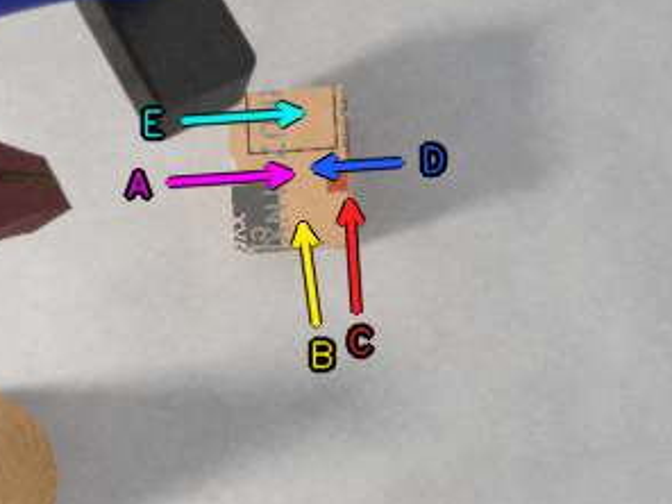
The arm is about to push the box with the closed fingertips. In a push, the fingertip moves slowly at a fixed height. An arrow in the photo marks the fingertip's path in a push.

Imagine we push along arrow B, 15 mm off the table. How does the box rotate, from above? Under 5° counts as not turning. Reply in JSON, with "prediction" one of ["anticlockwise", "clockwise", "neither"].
{"prediction": "neither"}
